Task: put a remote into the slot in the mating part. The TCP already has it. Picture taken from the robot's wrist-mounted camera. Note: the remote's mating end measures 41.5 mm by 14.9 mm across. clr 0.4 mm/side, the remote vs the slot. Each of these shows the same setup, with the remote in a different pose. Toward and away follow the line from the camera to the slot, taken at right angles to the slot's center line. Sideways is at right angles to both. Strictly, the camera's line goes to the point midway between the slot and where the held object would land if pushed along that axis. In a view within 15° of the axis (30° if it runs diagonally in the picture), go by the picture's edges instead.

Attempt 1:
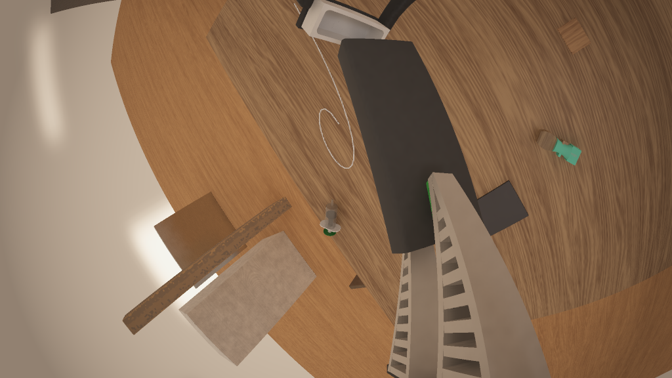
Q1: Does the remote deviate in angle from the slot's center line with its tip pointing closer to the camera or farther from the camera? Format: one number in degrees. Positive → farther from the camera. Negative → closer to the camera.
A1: -6.5
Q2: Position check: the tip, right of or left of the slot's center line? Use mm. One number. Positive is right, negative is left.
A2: 2
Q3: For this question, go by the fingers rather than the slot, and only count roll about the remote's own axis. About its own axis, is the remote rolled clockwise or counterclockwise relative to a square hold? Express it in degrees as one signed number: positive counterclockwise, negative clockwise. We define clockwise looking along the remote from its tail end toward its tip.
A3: -1.5
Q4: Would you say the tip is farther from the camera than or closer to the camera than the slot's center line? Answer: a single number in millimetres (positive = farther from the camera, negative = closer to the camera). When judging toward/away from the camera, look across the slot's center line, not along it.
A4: 6
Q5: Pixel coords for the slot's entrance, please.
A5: [352, 31]

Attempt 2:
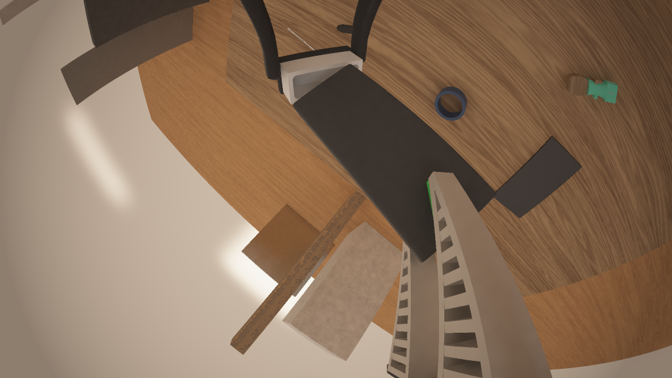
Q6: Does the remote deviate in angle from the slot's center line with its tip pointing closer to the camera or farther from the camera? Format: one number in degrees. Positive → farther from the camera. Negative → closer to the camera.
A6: -9.5
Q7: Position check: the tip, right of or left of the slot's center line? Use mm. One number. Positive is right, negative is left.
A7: -5
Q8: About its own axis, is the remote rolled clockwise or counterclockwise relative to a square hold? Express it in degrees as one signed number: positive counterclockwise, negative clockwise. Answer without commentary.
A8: 22.6
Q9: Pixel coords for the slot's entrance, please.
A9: [327, 80]

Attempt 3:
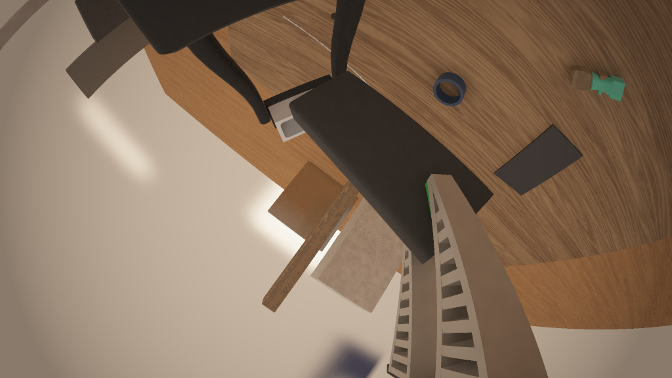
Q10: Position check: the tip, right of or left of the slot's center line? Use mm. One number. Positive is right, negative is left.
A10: 13
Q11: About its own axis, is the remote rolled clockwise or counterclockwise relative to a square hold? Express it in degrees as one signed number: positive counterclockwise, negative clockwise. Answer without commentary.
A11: 11.6
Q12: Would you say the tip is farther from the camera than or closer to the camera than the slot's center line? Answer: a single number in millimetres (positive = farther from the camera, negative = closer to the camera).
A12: -23
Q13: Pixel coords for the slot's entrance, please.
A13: [311, 119]

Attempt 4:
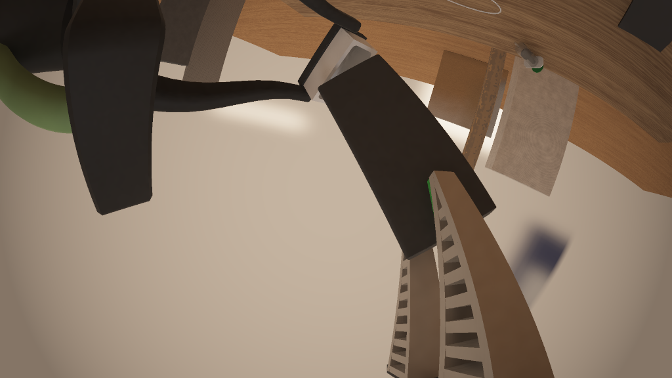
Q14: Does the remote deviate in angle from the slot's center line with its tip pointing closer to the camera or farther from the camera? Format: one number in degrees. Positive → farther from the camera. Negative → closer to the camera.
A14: 2.1
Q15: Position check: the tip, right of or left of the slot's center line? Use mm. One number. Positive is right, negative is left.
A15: 3
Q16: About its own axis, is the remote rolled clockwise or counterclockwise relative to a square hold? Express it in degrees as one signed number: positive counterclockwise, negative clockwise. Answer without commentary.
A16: 27.4
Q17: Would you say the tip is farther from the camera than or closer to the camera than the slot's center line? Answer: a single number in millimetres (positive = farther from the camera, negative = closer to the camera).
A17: -3
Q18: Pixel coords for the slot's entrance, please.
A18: [344, 75]

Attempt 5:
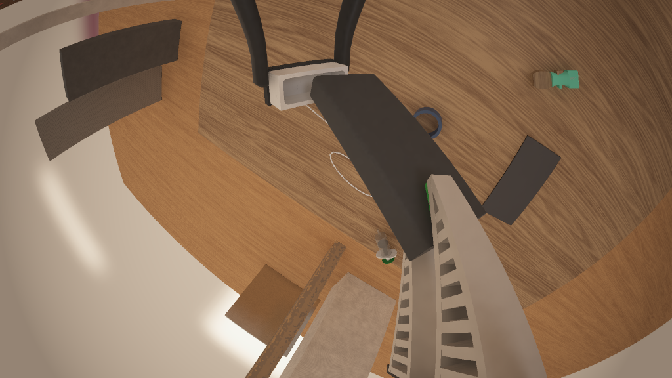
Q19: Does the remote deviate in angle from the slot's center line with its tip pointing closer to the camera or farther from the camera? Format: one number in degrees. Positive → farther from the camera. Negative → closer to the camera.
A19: -2.8
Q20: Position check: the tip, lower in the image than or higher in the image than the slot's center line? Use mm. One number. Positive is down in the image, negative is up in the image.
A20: -7
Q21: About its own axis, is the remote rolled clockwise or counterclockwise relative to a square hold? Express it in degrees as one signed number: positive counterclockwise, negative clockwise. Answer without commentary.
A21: -9.0
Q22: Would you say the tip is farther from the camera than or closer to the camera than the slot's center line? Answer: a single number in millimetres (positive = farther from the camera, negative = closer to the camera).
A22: 11
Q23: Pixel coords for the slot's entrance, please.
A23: [316, 86]

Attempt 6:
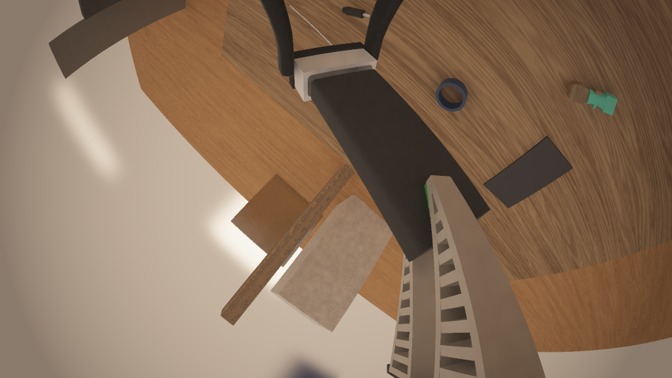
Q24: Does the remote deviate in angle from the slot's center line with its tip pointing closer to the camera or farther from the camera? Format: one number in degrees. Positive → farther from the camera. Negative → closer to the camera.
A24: 0.0
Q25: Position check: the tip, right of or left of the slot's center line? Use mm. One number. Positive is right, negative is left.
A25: 0
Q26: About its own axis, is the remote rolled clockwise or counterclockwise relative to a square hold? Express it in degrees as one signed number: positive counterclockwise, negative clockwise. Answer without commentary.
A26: 0.0
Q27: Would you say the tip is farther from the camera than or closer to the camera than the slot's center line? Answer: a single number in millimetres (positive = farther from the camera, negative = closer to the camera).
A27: 0
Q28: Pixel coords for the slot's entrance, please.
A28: [341, 80]

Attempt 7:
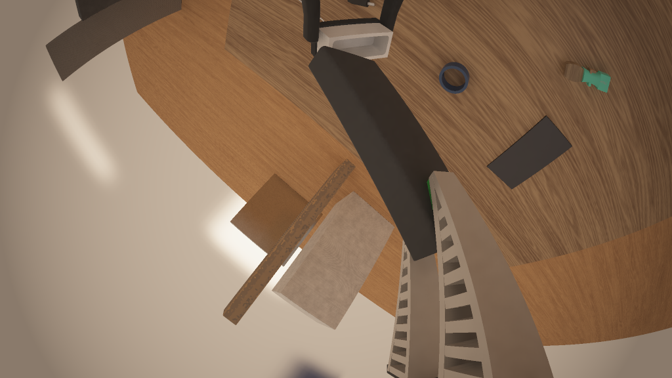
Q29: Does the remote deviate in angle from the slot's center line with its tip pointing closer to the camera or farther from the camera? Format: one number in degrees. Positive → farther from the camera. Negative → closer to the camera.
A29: -8.5
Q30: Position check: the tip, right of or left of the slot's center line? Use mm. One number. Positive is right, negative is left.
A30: -14
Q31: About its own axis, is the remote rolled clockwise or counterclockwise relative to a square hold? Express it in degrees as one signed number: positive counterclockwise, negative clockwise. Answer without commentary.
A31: -26.6
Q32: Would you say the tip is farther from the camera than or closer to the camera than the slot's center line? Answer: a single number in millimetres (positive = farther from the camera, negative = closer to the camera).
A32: -21
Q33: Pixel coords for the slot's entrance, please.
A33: [361, 47]
